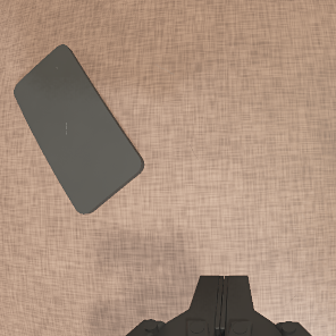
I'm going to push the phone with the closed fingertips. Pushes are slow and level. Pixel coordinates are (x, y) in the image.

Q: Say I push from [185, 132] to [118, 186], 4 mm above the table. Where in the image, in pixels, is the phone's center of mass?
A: [70, 124]

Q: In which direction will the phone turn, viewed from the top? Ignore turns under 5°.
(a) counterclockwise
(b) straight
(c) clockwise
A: c
